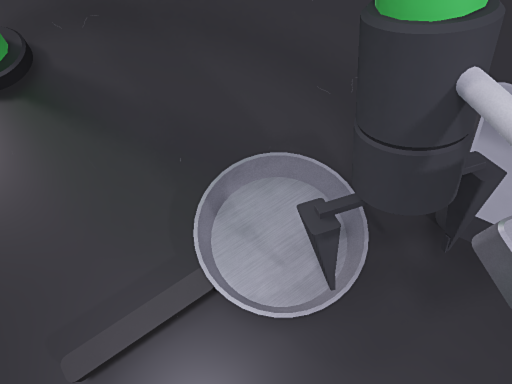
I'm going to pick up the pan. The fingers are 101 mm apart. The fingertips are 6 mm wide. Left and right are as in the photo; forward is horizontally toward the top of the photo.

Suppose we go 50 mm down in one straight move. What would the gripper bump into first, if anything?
The pan
